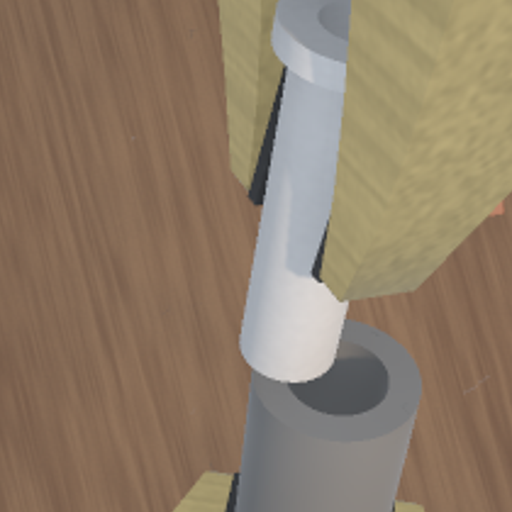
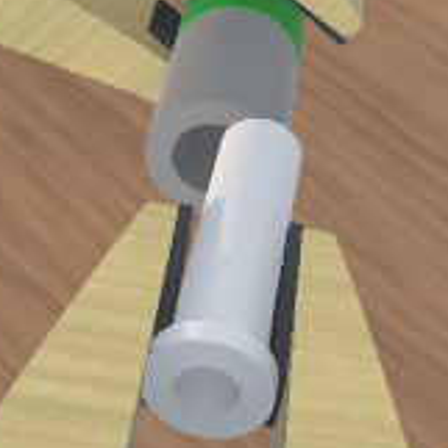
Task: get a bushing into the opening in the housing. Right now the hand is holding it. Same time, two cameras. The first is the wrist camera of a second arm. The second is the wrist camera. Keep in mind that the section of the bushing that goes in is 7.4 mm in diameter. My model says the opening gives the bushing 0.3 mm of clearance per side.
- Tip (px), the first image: [287, 346]
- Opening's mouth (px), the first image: [337, 376]
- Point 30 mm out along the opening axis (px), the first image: [402, 25]
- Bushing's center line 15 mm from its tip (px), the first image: [320, 193]
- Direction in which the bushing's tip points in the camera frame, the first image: [-0.20, 0.74, 0.64]
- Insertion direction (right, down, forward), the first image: [-0.16, 0.75, 0.64]
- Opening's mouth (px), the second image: [214, 159]
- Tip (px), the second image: [261, 151]
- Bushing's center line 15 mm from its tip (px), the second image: [235, 264]
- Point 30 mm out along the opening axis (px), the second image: [161, 407]
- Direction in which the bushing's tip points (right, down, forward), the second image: [0.13, -0.49, 0.86]
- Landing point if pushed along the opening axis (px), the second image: [261, 149]
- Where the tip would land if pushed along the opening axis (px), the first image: [287, 349]
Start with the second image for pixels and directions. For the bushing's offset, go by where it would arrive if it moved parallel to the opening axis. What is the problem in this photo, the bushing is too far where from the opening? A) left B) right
B
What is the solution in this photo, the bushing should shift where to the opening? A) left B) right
A
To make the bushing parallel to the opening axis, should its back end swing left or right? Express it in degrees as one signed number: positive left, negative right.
-2.1
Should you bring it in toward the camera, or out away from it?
Out away from it
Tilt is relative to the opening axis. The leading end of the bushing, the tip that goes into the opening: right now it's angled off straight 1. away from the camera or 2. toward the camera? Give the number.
2
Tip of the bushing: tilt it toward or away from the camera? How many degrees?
Away, 1.9°
